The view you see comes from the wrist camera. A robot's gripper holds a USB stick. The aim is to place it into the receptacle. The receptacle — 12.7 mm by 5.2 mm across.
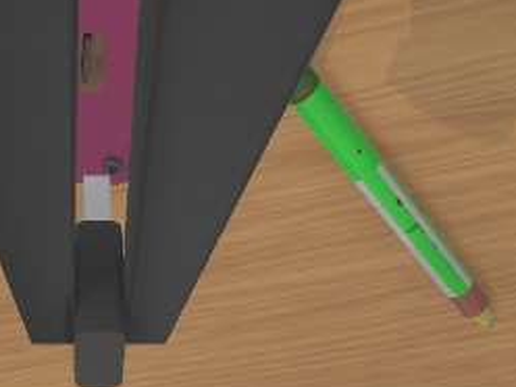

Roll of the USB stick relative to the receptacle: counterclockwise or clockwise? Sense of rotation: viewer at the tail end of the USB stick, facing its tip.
counterclockwise

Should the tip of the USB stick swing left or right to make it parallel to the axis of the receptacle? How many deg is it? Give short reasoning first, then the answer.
Tip at (95, 201)
30 mm back along its center line: (98, 332)
If it were straight, that would be at (95, 331)
The difference has a component of 3.6 px right
At about 6.25 px/mm, that's 3.6 / 6.25 = 0.6 mm
Its tail end leans asin(0.6 / 30) = 1° that way, so its tip points left
Answer: right, 1°

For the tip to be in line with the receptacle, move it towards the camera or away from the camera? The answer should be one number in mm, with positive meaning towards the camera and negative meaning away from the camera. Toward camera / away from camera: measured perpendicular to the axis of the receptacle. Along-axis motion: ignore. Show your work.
Tip at (95, 201), receptacle at (91, 63)
Gap along the axis ≈ 36.4 mm
Pushed straight in, it lands at (95, 73)
Its miss has a component of 10.0 px away from the camera
Scale that way ≈ 4.6 px/mm
Offset = 10.0 / 4.6 = 2.2 mm
Answer: +2.2

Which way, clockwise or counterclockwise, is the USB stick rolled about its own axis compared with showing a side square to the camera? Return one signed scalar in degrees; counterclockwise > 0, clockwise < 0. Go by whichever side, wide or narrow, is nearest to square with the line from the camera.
-3
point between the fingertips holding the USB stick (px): (97, 322)
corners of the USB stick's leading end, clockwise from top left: (83, 174), (109, 174), (107, 227), (82, 227)
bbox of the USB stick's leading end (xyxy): [82, 174, 109, 227]
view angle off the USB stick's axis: 42°
